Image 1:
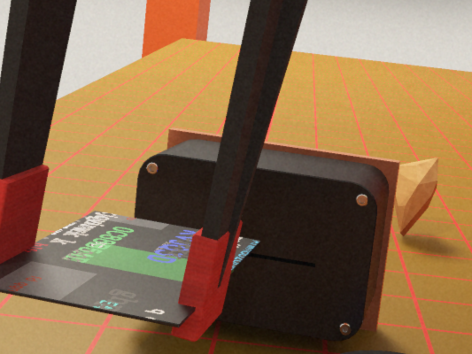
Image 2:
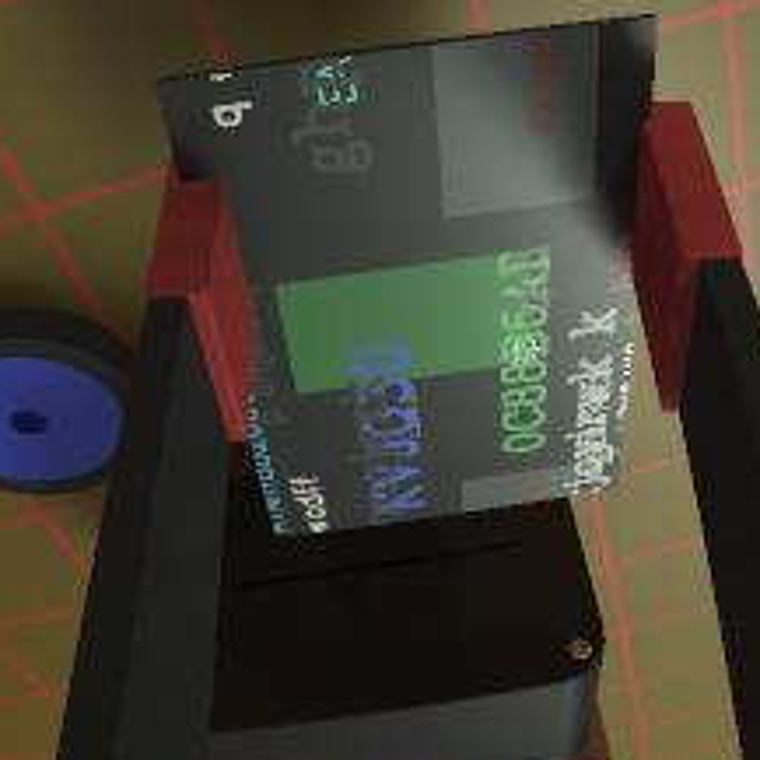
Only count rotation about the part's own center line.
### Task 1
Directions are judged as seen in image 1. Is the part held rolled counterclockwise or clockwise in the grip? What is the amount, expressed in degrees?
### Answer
Counterclockwise, 6 degrees
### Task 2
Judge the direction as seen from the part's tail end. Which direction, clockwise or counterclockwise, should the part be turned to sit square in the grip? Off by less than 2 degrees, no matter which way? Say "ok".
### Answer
Clockwise
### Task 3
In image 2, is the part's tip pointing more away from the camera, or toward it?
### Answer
Away
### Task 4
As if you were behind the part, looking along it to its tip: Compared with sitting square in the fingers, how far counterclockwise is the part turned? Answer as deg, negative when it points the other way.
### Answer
6
